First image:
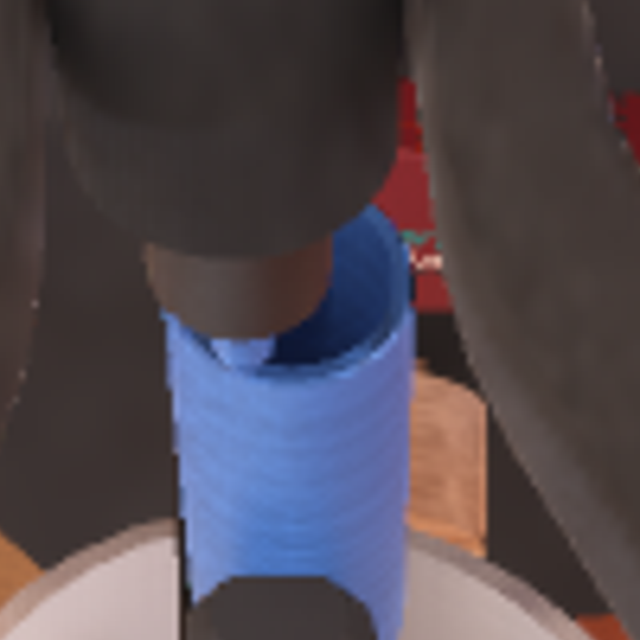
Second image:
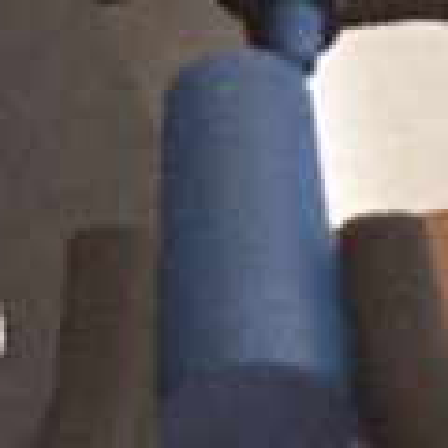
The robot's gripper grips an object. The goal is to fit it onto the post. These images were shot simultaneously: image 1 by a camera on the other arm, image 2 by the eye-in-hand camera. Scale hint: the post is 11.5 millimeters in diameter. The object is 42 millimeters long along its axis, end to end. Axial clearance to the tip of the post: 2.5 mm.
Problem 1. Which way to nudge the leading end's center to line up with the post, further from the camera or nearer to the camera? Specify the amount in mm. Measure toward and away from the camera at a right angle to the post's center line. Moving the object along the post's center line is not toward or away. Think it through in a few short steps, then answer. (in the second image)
The second image: leading end at (237, 111), post at (301, 68)
The first image: leading end at (286, 273), post at (243, 344)
Let g be the gap along the axis, d the offset away from the second image's camera, and s the offset to the right in the second image
s ≈ -6.7 mm
In the second image it looks 3.1 mm out along the axis: 0.57 g + 0.82 d + 0.03 s = 3.1
In the first image it looks 2.9 mm across the axis (right is positive): 1.0 d - 0.07 s = 2.9
Solving: g = 2.3 mm, d = 2.4 mm
Answer: 2.4 mm nearer

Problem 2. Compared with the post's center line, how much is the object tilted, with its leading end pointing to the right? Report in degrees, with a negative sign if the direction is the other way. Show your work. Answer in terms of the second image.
Leading end at (237, 111)
30 mm back along its center line: (250, 324)
If it were straight, that would be at (259, 324)
The difference has a component of 8.6 px to the left
At about 12.15 px/mm, that's 8.6 / 12.15 = 0.7 mm
Its back end leans asin(0.7 / 30) = 1° that way, so its leading end points to the right
Answer: 1

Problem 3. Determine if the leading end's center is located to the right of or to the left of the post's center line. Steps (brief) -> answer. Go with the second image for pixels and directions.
Leading end at (237, 111), post at (301, 68)
Gap along the axis ≈ 2.5 mm
Pushed straight on, it lands at (236, 96)
Its miss has a component of 67.9 px to the left
Scale that way ≈ 10.07 px/mm
Offset = 67.9 / 10.07 = 6.7 mm
Answer: Left
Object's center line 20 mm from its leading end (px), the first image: (292, 443)
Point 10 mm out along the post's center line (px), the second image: (311, 128)
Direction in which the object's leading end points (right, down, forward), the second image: [0.05, -0.61, 0.79]
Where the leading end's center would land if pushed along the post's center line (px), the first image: (285, 250)
